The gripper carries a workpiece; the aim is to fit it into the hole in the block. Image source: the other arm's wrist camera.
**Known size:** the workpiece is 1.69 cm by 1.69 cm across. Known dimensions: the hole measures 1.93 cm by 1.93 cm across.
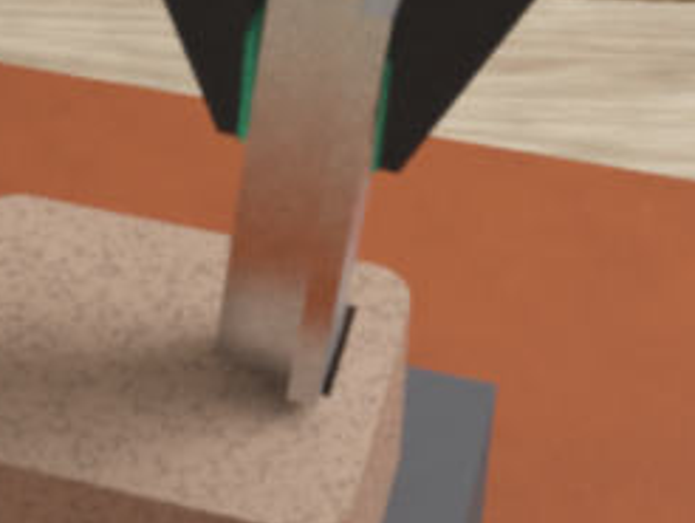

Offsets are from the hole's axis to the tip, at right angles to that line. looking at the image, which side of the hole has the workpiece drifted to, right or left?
left
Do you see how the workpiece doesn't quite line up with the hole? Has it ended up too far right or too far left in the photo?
It's ended up too far left.
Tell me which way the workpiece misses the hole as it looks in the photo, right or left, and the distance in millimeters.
Left, 1 millimeter
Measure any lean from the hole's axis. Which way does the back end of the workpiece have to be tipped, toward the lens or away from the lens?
Toward the lens
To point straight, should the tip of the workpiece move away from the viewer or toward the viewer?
away
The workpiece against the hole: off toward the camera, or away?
toward the camera
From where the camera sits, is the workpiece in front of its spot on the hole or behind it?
in front
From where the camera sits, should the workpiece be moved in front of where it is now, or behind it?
behind
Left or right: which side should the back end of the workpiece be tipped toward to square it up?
Left
